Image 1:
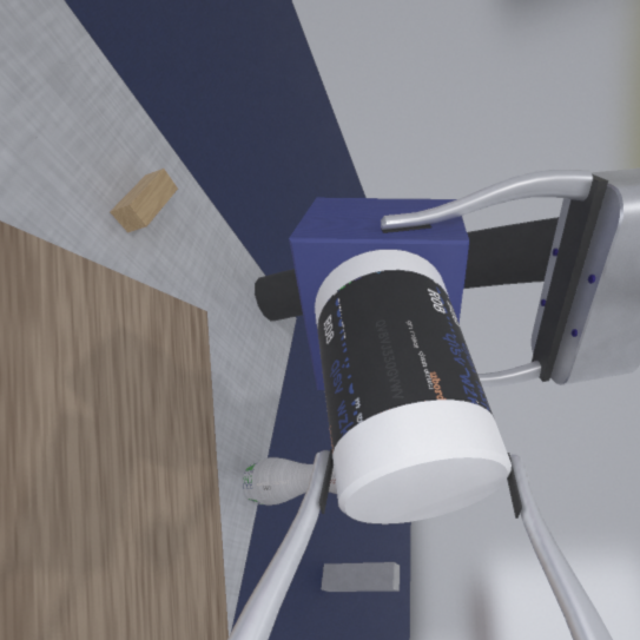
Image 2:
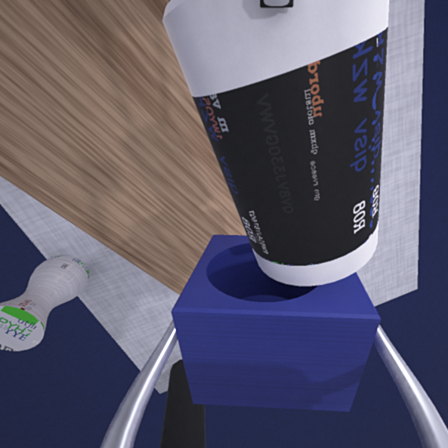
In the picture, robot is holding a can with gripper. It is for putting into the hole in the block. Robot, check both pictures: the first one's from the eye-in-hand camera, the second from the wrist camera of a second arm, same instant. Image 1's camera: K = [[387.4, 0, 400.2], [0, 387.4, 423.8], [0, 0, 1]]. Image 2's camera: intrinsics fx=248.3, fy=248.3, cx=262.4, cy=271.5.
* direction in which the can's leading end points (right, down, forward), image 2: [0.27, 0.69, 0.67]
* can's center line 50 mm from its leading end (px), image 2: (296, 152)

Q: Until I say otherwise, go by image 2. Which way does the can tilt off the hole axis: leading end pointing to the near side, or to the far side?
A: far side

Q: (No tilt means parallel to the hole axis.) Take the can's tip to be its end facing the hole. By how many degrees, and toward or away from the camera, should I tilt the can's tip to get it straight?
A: 14 degrees, toward the camera.
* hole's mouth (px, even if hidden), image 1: (386, 337)

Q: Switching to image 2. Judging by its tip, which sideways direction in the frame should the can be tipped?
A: Left
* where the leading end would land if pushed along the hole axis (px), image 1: (382, 292)
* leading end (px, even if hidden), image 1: (380, 305)
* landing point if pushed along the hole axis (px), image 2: (310, 266)
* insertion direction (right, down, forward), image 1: [0.03, -0.69, 0.72]

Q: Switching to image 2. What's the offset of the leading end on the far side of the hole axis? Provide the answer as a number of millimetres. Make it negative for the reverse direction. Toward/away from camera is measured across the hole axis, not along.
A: 3.2

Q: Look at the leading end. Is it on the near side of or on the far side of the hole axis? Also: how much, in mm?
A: far side, 3.2 mm
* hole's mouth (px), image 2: (265, 266)
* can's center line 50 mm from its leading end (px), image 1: (400, 386)
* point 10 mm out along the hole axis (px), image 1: (385, 346)
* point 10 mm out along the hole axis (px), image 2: (265, 250)
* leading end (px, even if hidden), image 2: (313, 244)

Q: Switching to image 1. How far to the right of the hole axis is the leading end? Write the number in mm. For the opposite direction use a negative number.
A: -4.7

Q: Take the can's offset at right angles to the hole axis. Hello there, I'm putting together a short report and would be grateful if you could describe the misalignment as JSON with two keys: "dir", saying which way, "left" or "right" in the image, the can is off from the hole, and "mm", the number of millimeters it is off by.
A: {"dir": "left", "mm": 4.7}

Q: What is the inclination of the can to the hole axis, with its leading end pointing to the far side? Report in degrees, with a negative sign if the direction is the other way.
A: -14

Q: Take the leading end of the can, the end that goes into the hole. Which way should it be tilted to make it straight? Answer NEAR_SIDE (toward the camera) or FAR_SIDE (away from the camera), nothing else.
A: FAR_SIDE
